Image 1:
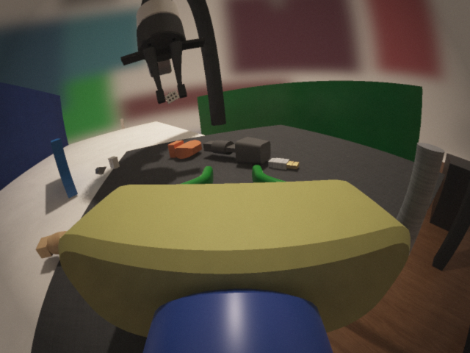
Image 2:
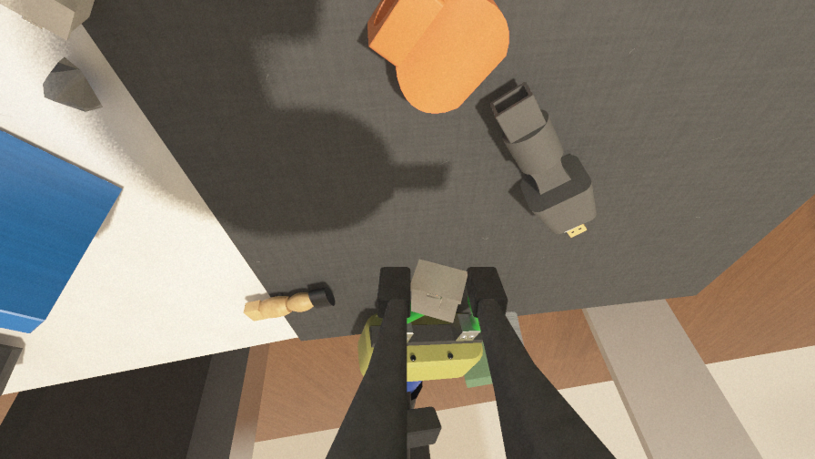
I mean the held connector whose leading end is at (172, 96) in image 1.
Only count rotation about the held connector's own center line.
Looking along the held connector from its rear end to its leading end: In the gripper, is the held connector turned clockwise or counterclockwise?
clockwise
